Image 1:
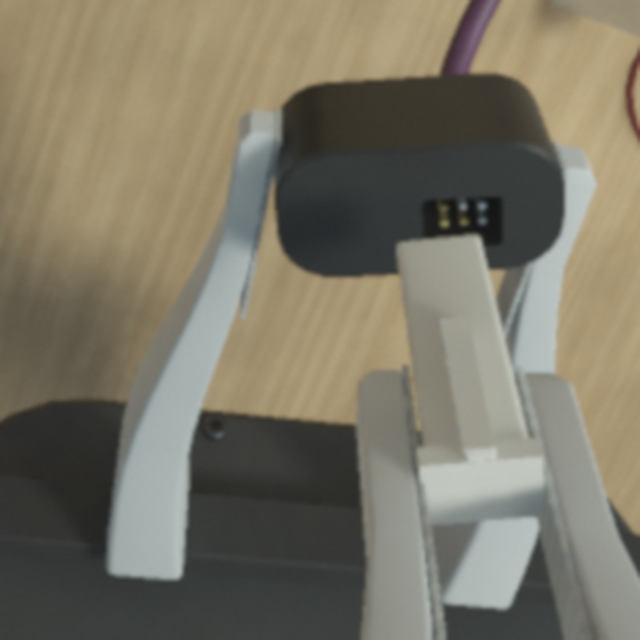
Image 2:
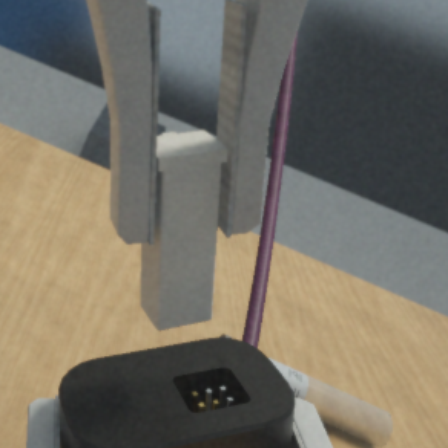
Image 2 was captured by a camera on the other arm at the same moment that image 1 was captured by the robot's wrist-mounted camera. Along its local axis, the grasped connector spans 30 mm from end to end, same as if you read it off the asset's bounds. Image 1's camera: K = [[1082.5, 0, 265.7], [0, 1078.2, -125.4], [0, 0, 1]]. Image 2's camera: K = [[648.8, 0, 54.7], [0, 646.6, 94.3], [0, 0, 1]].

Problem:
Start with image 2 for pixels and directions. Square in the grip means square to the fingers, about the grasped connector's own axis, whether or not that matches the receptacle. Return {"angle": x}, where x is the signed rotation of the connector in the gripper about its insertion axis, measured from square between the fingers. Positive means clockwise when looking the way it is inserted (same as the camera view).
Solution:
{"angle": -8}
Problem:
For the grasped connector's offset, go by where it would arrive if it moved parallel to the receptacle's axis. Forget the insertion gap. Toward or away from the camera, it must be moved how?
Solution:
Toward the camera
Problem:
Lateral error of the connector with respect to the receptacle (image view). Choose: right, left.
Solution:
Left
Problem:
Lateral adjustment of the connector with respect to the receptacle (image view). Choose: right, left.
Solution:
Right
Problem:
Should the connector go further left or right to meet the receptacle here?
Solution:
right
